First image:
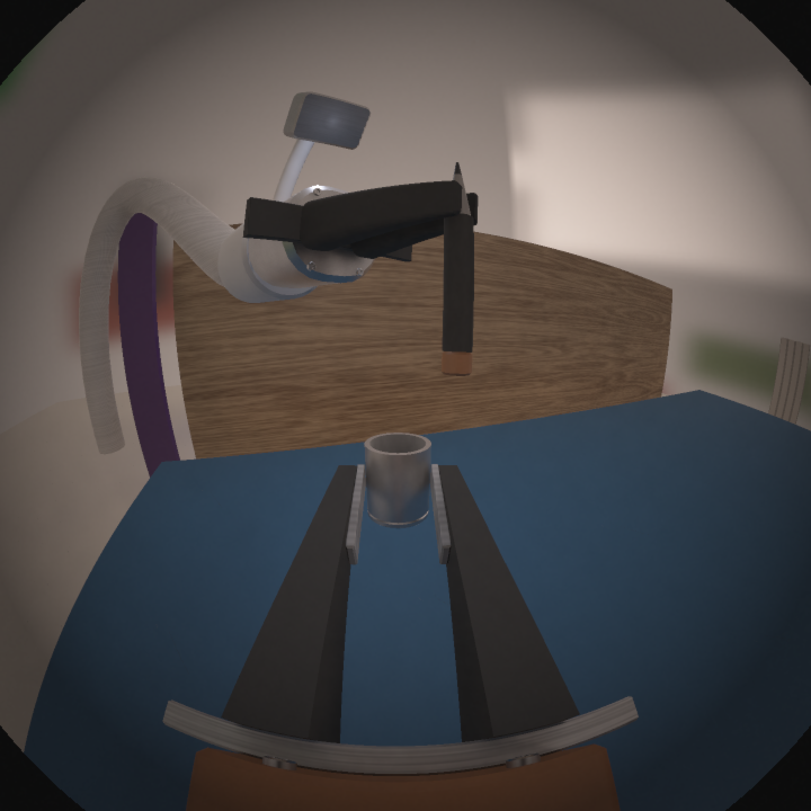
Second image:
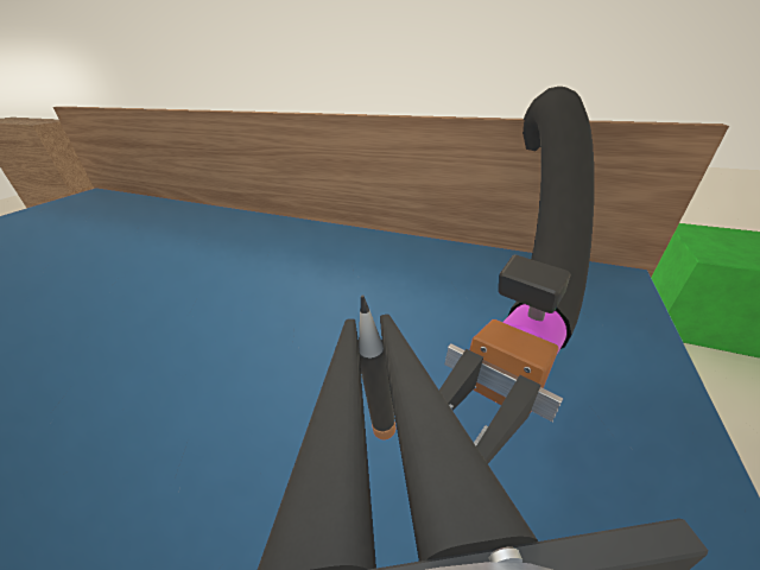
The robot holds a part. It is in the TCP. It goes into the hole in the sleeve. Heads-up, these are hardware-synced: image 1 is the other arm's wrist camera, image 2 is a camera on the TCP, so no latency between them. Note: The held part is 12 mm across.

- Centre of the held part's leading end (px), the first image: (456, 374)
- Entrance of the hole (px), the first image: (397, 442)
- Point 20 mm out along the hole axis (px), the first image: (397, 386)
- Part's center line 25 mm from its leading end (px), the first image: (458, 311)
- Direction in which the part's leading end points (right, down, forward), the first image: [-0.02, 0.98, 0.20]
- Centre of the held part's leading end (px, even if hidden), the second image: (384, 429)
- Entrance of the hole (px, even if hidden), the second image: (438, 450)
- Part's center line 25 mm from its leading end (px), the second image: (380, 402)
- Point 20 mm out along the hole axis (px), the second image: (440, 431)
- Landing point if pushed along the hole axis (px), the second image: (387, 450)
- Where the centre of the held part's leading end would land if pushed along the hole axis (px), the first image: (454, 427)
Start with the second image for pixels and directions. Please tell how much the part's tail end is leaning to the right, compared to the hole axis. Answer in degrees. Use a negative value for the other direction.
-1
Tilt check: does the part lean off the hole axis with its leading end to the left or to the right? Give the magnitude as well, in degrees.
1 degree right
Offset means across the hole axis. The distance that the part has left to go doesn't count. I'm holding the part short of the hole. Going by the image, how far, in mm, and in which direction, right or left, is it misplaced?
29 mm, left
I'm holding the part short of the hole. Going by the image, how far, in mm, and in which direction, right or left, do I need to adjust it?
29 mm, right
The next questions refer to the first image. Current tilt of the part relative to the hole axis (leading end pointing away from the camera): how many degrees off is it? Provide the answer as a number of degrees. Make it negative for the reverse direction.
-1
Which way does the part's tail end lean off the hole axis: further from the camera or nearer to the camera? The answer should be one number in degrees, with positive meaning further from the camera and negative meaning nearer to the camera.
1
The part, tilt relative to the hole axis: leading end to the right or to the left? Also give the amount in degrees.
1 degree left
